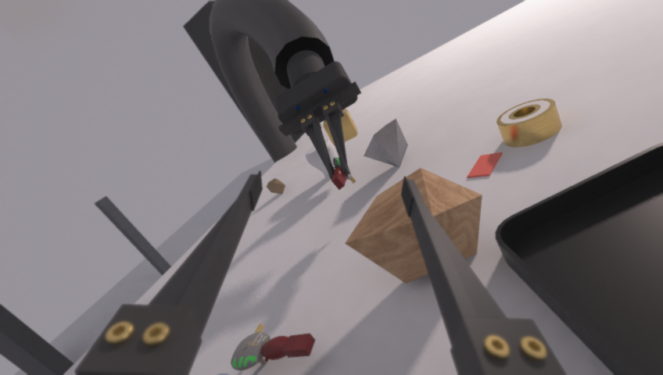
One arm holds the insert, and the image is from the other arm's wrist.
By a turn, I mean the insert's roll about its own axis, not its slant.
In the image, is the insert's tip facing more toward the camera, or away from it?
Toward

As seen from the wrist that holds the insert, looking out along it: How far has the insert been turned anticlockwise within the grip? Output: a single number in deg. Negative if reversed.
-11
